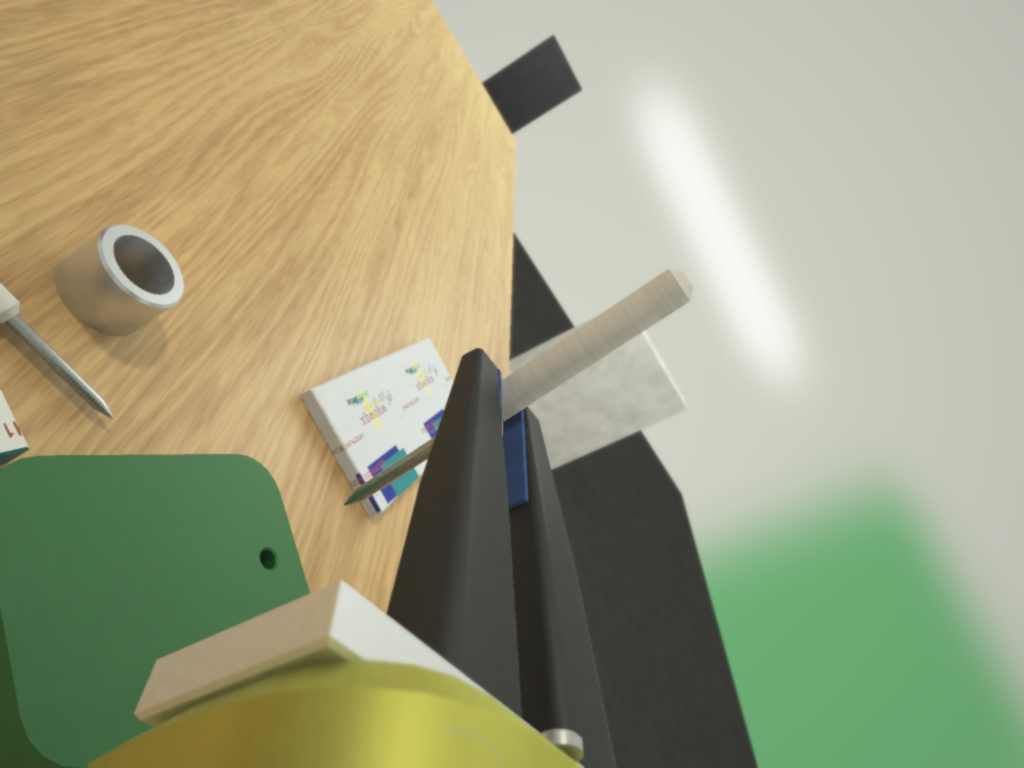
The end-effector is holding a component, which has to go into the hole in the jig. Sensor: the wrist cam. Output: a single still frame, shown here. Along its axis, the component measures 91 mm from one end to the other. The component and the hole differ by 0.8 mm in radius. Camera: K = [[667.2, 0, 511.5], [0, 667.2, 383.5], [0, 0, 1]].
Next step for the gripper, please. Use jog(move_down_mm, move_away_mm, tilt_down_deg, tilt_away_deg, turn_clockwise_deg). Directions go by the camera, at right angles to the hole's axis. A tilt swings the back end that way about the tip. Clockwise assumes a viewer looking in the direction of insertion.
jog(3.9, -4.6, 7, -2, 0)
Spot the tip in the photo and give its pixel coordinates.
(344, 504)
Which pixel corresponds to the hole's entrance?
(269, 558)
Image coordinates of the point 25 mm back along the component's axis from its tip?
(427, 450)
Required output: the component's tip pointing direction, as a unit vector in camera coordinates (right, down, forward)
[-0.80, 0.53, 0.27]
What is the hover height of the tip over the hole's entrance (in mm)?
21.6
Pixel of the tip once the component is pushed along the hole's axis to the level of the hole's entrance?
(275, 537)
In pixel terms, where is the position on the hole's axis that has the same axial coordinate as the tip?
(340, 525)
